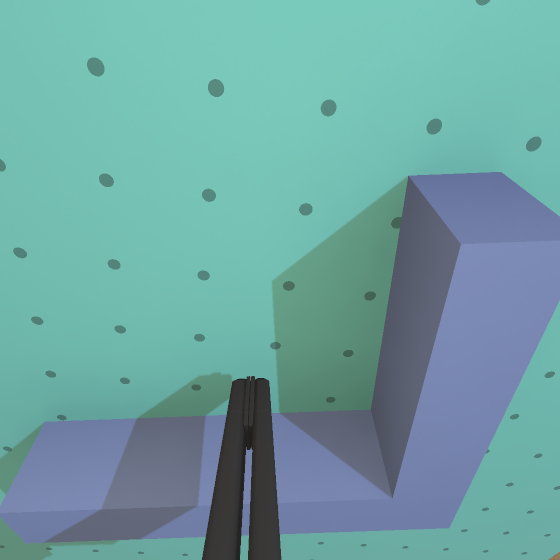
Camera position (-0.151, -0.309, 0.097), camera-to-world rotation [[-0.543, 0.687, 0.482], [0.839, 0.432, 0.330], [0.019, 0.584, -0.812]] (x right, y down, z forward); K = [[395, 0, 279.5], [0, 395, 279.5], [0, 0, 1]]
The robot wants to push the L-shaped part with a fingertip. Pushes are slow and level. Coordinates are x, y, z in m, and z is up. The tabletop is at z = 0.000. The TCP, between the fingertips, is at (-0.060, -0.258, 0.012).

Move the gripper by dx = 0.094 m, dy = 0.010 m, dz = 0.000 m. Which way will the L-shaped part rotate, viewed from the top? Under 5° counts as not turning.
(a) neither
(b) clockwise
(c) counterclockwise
c
